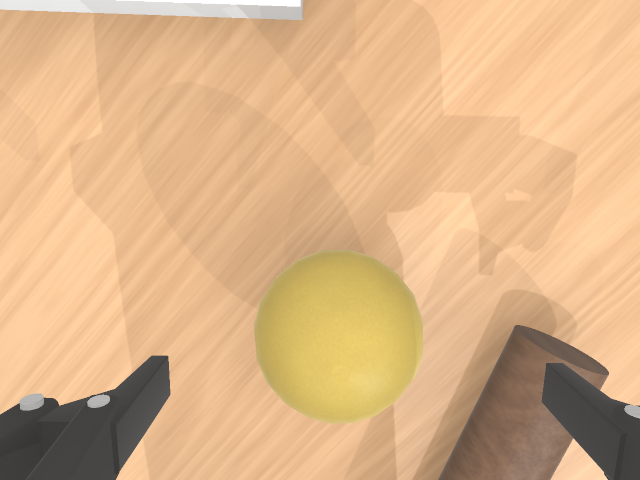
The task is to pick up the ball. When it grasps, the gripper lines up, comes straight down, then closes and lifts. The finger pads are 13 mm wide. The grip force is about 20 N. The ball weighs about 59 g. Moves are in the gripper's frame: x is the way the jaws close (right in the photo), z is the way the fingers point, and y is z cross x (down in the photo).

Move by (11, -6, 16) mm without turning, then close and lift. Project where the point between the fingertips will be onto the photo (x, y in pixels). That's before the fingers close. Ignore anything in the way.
(385, 338)

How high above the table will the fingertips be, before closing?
36 mm

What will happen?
It's held firmly, and lifts cleanly.
